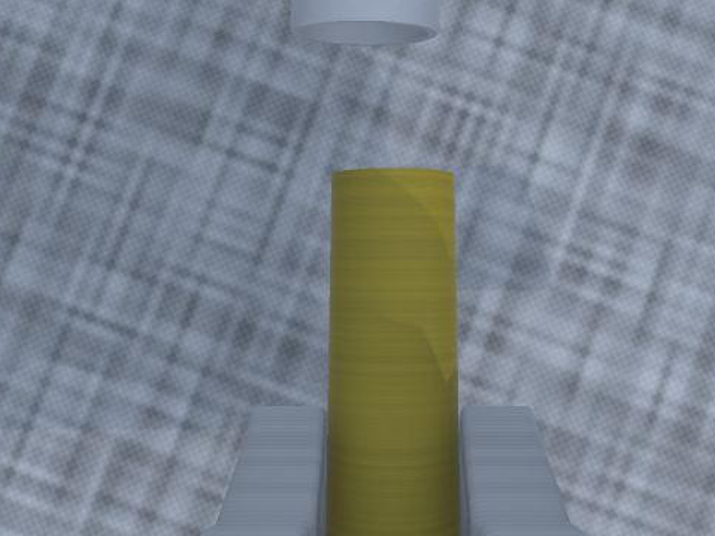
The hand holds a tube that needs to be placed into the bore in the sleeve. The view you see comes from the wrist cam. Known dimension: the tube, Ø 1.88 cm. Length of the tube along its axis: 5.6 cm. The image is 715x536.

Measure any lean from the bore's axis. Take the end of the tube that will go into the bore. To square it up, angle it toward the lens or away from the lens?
Toward the lens
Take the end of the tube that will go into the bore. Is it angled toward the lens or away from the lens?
Away from the lens
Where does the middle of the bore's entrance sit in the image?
[365, 34]
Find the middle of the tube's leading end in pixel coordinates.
[392, 175]
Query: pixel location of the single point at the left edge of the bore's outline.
[302, 33]
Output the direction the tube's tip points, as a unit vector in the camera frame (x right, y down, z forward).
[0.00, -0.98, 0.21]
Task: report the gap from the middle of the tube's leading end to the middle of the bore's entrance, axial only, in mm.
21.8 mm
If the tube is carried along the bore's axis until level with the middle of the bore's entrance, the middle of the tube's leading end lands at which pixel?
[393, 34]
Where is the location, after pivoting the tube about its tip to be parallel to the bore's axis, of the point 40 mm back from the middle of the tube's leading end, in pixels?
[391, 447]
